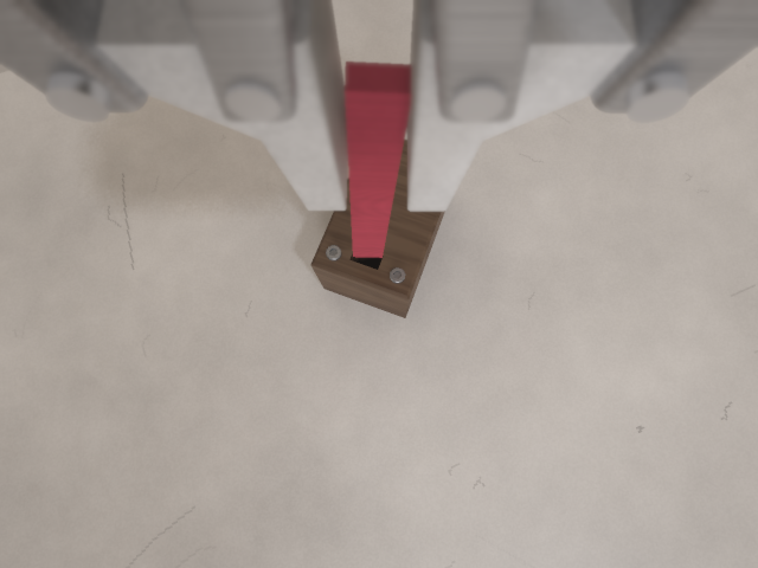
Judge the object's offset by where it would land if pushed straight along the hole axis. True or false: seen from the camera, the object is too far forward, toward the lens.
True

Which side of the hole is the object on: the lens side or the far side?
the lens side

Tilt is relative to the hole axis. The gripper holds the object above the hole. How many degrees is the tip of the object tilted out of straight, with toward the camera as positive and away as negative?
-3°

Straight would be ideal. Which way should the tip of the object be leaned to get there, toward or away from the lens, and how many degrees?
Toward the lens, 3°

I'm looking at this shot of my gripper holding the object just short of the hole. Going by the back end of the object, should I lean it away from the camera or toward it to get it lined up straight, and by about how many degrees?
Away from the camera, 3°

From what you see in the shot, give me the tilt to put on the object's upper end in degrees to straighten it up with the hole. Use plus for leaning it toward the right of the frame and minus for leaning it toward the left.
-3°

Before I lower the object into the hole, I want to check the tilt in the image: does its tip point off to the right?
No

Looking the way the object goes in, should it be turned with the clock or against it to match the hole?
With it

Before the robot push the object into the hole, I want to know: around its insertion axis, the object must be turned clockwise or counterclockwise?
Clockwise

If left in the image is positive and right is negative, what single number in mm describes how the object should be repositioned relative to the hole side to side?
+0.7 mm

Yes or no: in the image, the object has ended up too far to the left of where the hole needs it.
No

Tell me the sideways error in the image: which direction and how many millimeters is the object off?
Right, 0.7 mm
